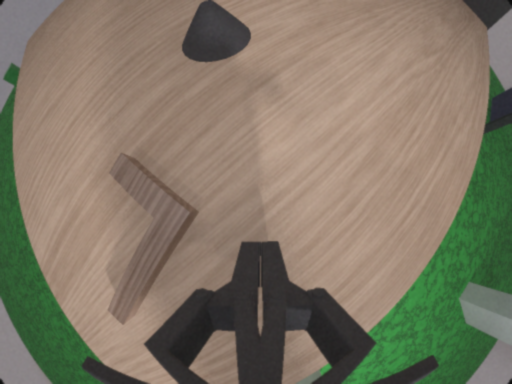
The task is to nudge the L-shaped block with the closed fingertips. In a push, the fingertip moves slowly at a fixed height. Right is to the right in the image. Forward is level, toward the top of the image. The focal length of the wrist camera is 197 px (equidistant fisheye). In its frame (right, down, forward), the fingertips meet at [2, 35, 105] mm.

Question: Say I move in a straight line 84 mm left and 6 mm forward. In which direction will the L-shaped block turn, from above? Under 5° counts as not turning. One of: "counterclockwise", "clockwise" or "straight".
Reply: counterclockwise
